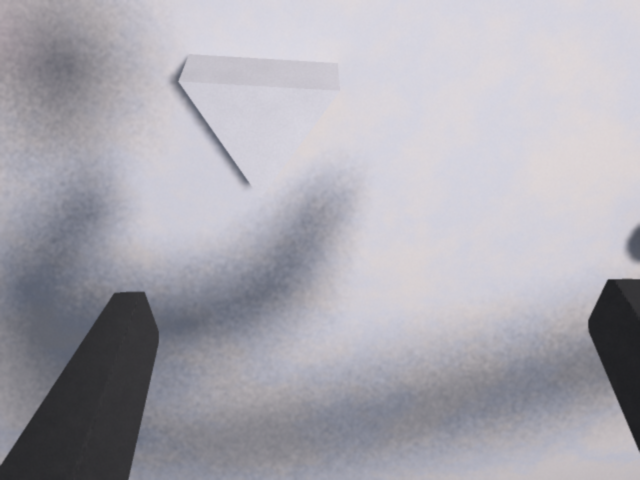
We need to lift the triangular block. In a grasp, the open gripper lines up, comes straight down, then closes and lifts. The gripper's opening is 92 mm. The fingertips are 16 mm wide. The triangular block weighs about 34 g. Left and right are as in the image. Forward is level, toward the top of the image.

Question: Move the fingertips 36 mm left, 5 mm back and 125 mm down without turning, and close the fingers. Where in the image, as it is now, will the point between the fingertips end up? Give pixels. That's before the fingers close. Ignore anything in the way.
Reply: (250, 66)

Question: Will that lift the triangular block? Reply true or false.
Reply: true
